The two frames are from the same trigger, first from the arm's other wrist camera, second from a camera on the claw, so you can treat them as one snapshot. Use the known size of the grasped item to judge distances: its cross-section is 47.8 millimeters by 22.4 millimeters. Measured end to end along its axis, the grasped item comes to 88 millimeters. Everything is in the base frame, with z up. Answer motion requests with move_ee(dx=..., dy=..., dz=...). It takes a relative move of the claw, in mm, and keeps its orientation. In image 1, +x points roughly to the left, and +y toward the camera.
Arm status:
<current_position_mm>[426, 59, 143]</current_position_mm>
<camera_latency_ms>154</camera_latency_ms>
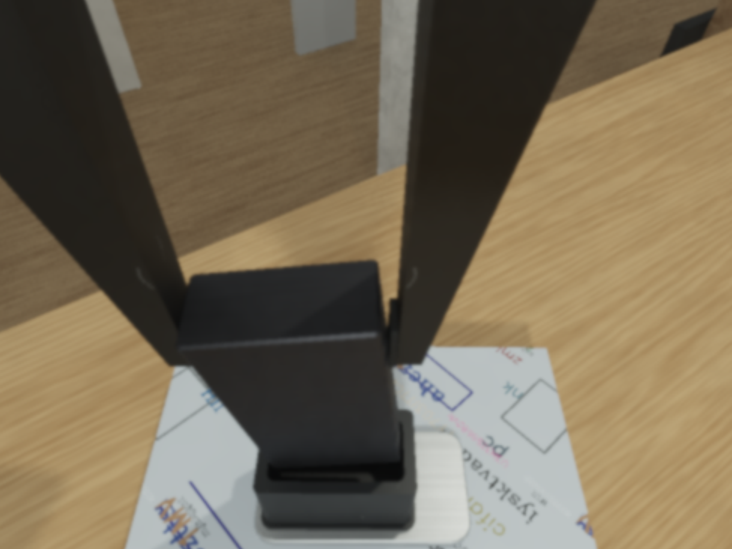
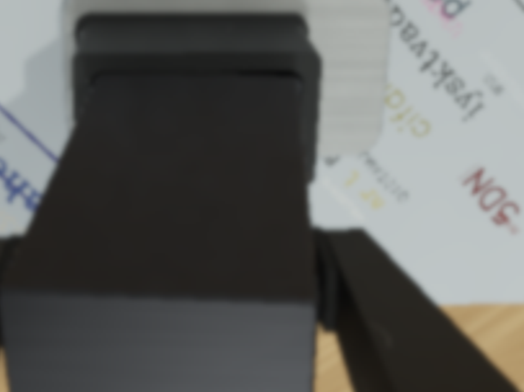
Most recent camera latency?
154 ms

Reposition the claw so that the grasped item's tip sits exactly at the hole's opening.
move_ee(dx=0, dy=3, dz=-5)
